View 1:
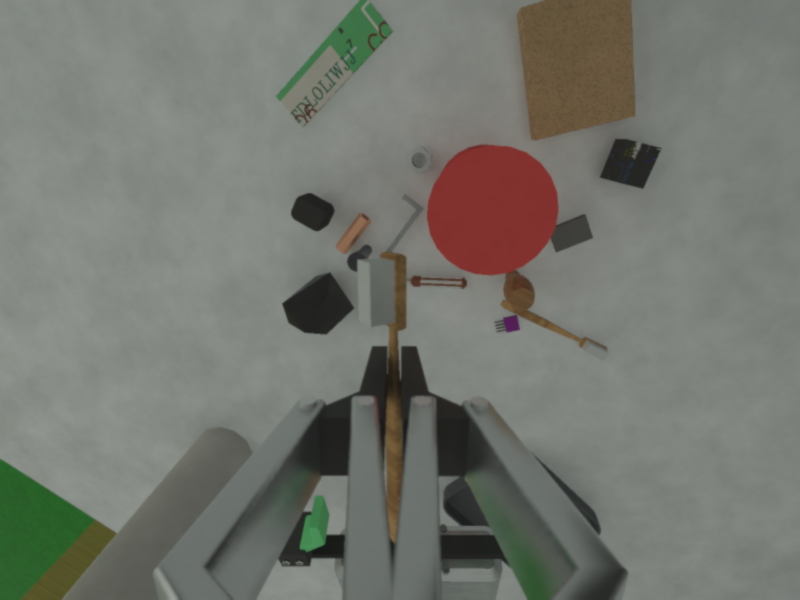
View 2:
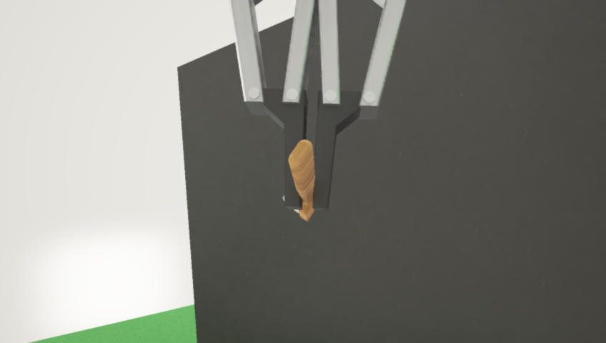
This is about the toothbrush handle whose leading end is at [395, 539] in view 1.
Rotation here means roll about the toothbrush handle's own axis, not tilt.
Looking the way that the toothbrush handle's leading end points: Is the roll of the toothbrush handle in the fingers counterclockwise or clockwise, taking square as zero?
Counterclockwise

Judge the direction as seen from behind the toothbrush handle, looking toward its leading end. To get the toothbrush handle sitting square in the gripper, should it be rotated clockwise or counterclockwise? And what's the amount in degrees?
Clockwise, 30 degrees
